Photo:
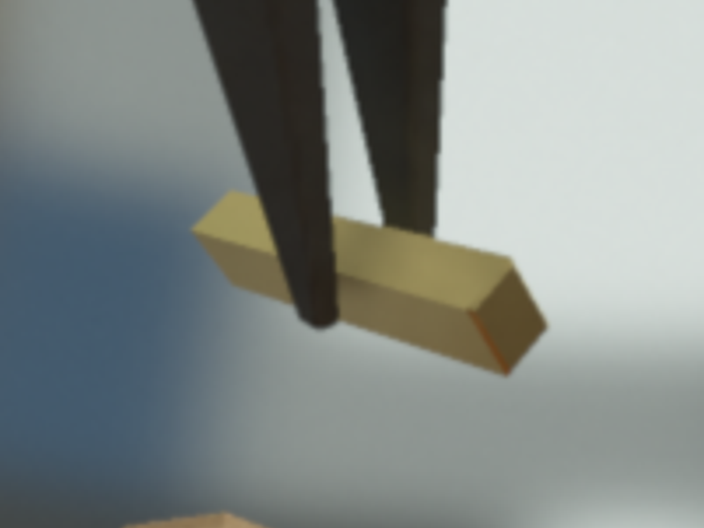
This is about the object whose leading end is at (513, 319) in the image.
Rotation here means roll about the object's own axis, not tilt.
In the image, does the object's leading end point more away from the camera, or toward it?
Toward

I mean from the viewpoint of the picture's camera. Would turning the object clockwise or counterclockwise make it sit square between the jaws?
Clockwise

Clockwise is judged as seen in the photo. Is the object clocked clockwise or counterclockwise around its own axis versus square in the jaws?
Counterclockwise

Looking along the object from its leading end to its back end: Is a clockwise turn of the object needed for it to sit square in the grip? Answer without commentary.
Yes
